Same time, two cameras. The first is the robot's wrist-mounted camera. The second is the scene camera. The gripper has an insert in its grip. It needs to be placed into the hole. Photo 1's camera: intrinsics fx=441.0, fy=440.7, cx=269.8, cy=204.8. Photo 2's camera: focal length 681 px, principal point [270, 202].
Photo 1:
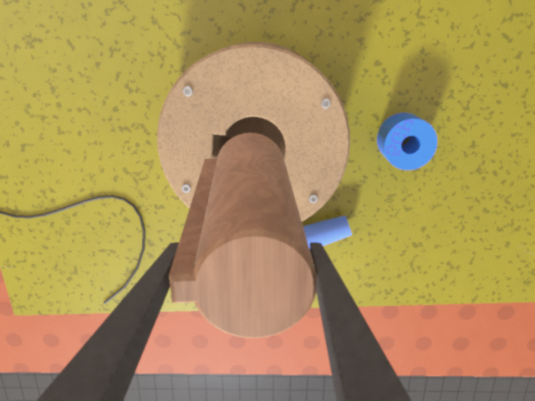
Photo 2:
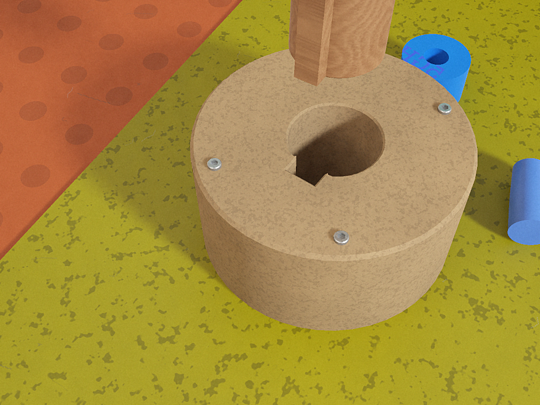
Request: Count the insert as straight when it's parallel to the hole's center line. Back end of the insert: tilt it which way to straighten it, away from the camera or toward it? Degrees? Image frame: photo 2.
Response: Toward the camera, 3°
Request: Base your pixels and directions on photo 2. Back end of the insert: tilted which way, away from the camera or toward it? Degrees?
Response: Away from the camera, 3°
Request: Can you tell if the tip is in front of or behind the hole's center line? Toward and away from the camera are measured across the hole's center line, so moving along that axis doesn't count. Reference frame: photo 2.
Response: behind
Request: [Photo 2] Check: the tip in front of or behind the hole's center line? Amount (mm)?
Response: 1 mm behind
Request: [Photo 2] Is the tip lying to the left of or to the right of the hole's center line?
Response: left
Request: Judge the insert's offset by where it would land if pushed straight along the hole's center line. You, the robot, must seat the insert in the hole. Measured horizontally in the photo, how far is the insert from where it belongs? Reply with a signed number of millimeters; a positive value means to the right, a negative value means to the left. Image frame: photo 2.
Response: -2 mm
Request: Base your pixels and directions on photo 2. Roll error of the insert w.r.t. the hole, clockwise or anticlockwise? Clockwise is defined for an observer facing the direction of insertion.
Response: anticlockwise
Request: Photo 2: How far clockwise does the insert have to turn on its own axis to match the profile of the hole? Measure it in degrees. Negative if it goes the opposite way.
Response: 5
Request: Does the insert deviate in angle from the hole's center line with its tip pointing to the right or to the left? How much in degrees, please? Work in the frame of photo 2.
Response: 2 deg left
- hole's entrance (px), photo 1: [253, 148]
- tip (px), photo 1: [250, 165]
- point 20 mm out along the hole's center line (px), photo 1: [252, 159]
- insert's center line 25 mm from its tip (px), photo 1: [251, 184]
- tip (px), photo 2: [336, 48]
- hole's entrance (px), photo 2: [335, 138]
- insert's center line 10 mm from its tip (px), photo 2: [339, 22]
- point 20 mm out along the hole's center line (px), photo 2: [339, 98]
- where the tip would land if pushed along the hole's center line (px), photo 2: [329, 135]
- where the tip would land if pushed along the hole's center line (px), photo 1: [254, 144]
